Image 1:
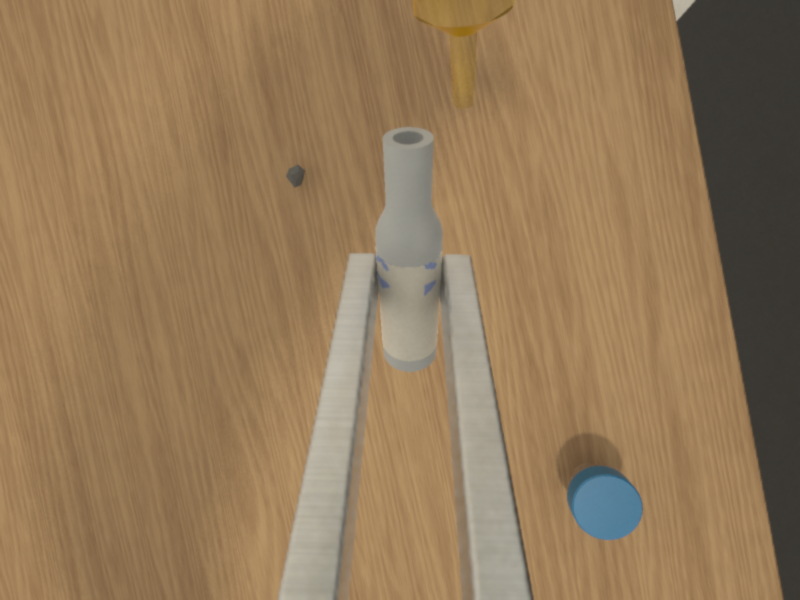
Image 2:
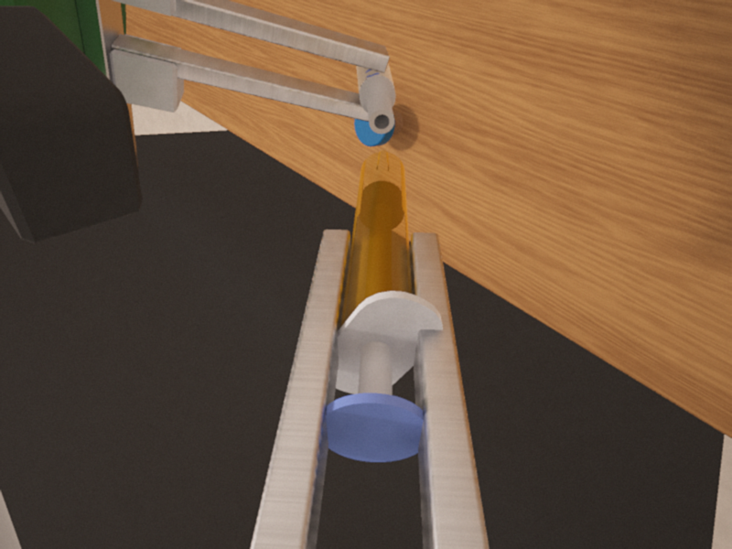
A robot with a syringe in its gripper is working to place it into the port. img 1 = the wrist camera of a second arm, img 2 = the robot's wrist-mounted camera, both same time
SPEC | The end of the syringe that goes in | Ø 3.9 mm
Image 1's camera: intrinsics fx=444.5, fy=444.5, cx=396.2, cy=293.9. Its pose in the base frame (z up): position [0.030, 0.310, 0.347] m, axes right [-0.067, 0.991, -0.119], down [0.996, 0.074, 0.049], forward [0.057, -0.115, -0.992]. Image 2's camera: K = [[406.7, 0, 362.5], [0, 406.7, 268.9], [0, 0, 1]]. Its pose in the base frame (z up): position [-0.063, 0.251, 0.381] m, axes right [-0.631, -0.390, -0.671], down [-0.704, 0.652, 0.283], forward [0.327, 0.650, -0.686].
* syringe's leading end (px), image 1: [463, 103]
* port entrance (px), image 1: [408, 137]
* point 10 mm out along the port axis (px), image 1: [407, 69]
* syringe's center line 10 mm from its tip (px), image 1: [463, 34]
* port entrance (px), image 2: [381, 121]
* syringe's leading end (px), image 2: [383, 154]
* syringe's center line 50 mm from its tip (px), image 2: [380, 242]
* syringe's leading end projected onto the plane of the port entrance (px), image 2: [382, 148]
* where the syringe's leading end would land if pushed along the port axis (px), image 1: [461, 128]
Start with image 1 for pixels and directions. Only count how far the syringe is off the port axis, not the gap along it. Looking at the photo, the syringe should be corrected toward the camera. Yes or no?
Yes
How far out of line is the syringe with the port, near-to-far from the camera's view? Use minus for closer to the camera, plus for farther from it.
+3.6 mm
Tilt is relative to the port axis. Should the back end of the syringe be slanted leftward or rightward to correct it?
It should be slanted rightward.
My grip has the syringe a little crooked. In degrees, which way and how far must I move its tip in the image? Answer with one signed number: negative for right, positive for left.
5°
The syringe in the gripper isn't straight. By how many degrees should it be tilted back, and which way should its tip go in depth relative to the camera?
8°, tip toward the camera
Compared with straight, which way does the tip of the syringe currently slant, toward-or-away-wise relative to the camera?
Away from the camera
